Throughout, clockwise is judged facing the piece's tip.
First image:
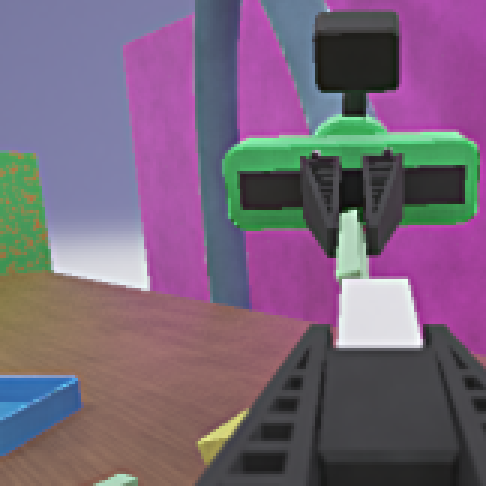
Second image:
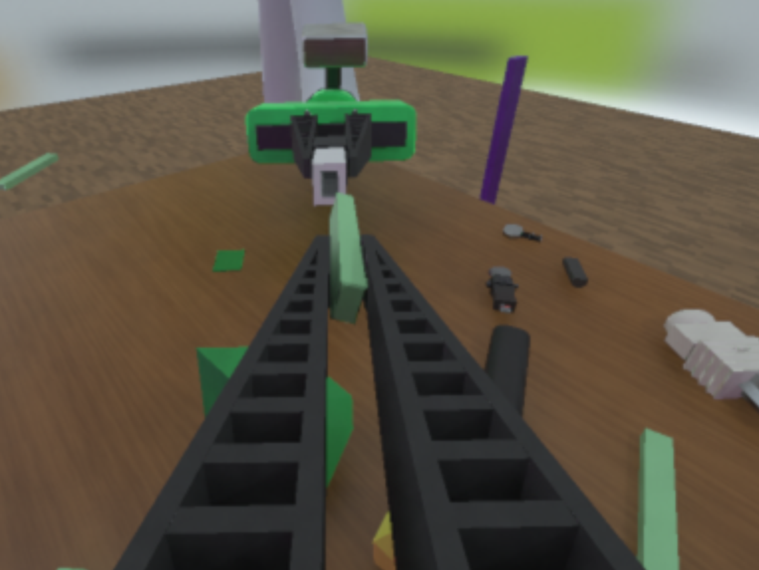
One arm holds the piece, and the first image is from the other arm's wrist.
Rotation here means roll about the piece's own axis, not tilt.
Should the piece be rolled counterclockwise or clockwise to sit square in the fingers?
Clockwise
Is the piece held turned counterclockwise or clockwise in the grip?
Counterclockwise
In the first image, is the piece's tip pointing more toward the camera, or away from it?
Toward
